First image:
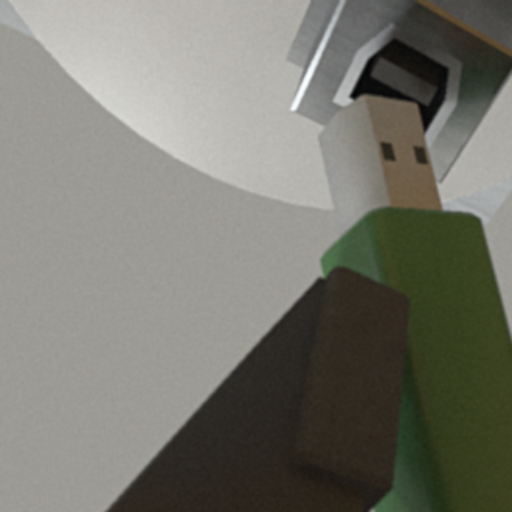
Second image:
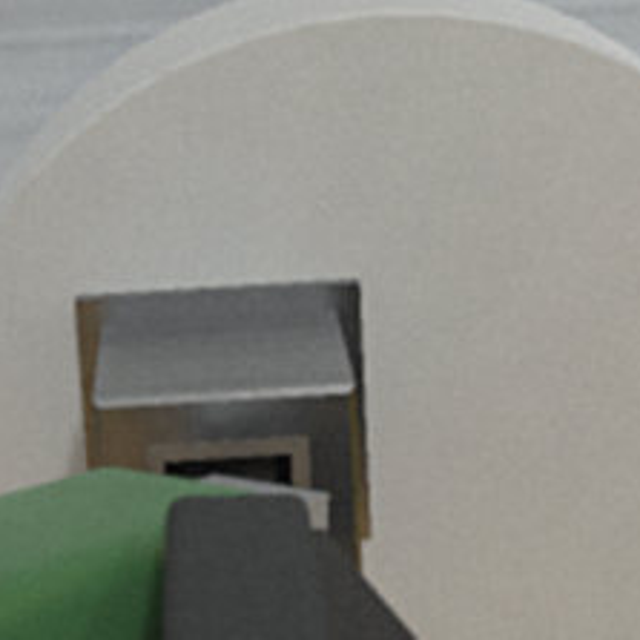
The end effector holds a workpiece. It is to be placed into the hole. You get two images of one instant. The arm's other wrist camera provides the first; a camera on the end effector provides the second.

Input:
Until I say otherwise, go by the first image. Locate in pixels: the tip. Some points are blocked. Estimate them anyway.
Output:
x=371, y=118
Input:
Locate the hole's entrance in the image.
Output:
x=404, y=86
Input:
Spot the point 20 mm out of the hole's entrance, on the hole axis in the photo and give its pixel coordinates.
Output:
x=388, y=202
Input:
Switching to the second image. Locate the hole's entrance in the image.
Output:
x=230, y=511
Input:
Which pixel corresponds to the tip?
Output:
x=269, y=543
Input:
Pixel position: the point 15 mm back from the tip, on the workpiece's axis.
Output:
x=149, y=593
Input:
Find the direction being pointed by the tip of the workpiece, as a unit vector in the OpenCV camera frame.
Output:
[0.48, 0.16, 0.86]
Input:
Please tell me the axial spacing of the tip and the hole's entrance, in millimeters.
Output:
6
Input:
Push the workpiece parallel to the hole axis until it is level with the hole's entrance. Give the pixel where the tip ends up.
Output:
x=263, y=491
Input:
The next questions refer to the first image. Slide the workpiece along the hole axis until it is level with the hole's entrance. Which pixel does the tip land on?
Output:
x=377, y=85
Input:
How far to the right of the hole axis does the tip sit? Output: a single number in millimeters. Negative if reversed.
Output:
-3
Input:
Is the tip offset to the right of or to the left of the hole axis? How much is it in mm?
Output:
3 mm left
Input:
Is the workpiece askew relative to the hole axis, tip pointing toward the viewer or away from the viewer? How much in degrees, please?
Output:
29° toward
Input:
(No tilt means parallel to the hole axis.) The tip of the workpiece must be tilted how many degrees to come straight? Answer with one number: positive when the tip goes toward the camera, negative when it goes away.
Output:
-29°
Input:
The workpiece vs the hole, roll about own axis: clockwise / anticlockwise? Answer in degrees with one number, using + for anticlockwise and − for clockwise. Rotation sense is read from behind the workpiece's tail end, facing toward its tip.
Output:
-2
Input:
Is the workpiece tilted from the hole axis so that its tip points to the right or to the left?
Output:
left
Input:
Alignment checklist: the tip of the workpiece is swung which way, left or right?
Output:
left
